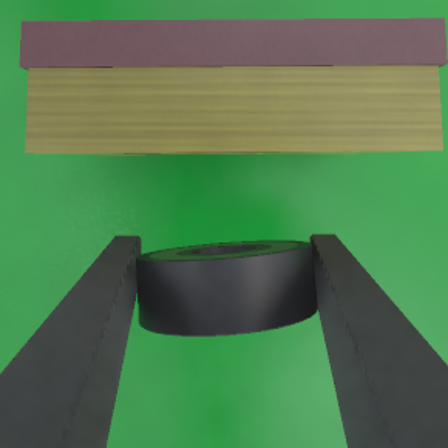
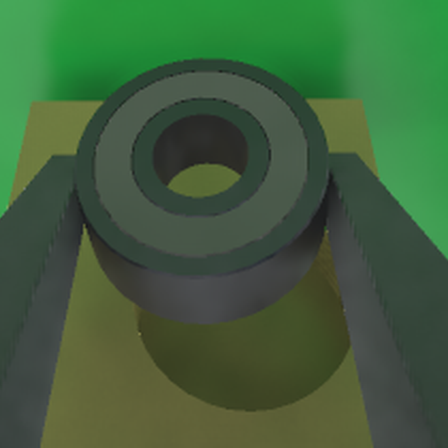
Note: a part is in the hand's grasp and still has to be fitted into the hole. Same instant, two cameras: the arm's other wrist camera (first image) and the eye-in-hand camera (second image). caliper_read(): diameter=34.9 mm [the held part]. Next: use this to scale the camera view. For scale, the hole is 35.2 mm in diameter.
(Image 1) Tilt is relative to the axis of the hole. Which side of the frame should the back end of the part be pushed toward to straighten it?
Left

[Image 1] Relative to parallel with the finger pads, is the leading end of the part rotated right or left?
Left

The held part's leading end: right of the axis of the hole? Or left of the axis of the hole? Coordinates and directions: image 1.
Right

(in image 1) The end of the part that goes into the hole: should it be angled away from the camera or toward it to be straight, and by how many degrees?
Toward the camera, 4°

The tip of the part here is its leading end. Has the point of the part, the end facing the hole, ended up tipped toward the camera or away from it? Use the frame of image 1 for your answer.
Away from it

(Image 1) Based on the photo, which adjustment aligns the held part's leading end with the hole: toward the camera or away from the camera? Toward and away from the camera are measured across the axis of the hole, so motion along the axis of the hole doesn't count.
Toward
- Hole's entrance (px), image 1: x=193, y=153
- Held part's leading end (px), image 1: x=223, y=249
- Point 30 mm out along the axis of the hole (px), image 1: x=193, y=310
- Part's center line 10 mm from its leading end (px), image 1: x=227, y=302
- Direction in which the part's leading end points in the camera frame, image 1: [-0.07, -0.98, 0.20]
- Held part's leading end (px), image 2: x=206, y=202
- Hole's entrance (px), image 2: x=244, y=291
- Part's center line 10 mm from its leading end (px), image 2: x=201, y=163
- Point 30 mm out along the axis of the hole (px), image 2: x=250, y=171
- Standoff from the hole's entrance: 19.1 mm
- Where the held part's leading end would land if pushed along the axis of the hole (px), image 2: x=207, y=274
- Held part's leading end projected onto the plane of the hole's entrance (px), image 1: x=223, y=153

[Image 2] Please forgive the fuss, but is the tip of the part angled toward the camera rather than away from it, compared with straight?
No

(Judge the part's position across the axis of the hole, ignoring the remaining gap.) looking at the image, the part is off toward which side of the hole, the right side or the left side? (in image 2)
the left side

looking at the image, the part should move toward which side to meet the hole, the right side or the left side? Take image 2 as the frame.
the right side
